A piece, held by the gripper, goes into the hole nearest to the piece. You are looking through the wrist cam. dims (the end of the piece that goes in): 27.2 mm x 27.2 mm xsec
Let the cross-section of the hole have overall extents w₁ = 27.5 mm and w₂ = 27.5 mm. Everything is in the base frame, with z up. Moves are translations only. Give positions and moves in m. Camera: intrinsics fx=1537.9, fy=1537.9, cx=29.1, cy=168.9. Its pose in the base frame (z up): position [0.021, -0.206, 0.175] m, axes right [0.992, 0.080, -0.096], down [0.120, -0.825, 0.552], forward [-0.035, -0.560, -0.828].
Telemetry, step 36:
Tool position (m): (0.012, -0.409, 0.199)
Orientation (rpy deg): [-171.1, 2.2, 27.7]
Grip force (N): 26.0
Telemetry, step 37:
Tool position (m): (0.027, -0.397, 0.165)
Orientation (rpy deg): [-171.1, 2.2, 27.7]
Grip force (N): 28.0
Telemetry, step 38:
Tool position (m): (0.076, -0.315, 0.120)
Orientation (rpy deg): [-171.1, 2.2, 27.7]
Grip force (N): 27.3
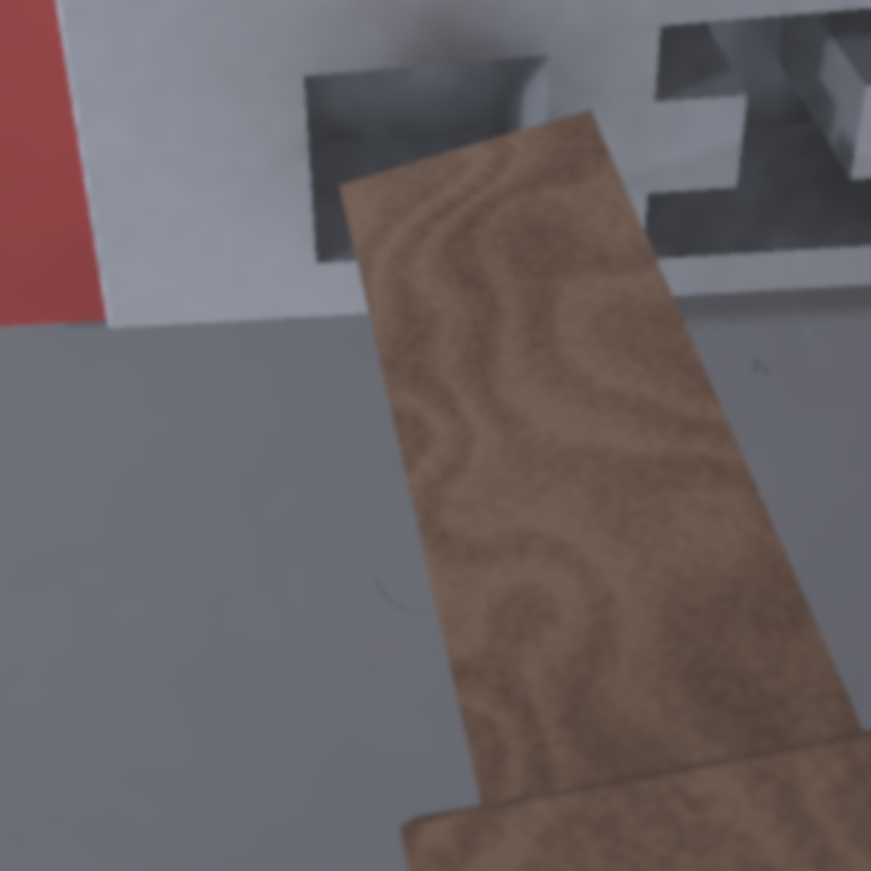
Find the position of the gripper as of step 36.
(0.012, -0.409, 0.199)
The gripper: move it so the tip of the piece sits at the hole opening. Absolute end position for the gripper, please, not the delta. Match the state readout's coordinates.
(0.070, -0.315, 0.107)
